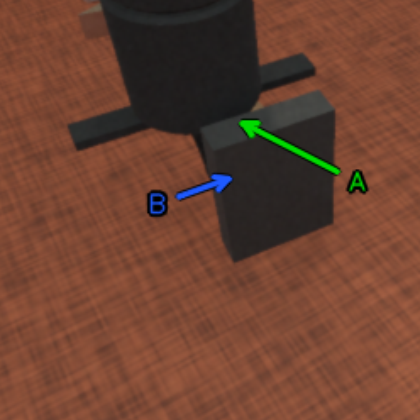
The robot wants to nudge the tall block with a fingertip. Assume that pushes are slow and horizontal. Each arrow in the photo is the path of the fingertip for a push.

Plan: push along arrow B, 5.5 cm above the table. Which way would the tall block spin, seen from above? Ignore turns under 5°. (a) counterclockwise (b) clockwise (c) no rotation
c

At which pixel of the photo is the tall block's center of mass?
[273, 181]

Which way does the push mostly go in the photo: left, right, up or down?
right

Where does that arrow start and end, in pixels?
From [178, 196] to [228, 178]
